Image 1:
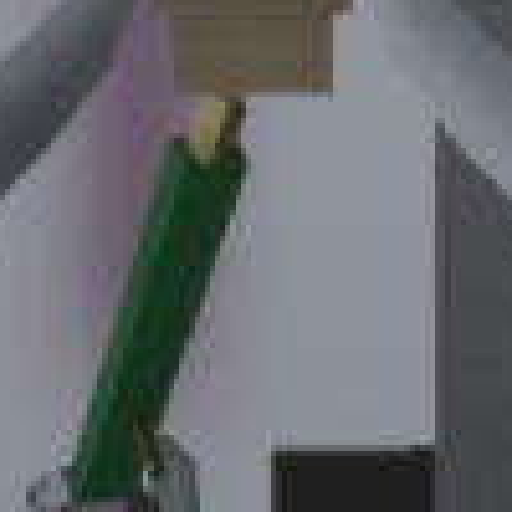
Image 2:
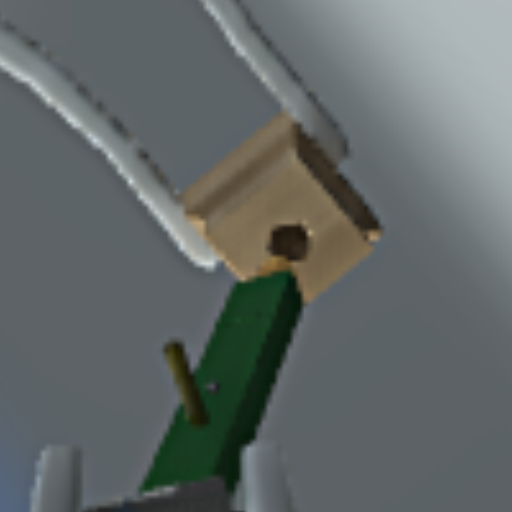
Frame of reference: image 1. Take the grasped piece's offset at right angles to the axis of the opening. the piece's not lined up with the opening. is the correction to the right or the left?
to the right
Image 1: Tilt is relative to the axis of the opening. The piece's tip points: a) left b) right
b
